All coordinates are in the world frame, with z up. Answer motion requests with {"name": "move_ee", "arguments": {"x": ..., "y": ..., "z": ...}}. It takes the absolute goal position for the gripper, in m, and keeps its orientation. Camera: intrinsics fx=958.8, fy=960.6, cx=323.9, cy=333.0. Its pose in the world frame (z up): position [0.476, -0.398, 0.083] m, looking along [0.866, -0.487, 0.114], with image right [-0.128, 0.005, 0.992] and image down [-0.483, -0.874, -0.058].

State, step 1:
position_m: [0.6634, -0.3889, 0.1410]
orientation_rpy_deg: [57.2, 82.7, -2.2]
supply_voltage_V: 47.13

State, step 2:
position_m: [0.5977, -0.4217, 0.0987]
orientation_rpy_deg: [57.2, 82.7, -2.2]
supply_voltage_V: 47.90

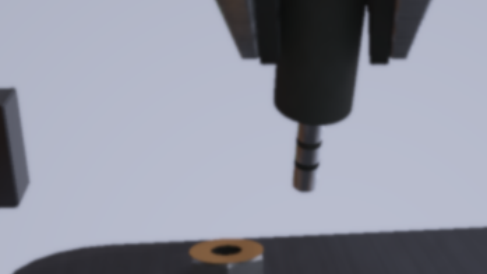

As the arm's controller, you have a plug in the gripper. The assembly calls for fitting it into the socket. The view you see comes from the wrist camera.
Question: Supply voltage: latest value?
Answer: 47.90 V

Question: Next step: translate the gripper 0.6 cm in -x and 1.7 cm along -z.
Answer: {"name": "move_ee", "arguments": {"x": 0.5917, "y": -0.4217, "z": 0.0817}}

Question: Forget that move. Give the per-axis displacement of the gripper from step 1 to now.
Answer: [-0.0657, -0.0328, -0.0423]
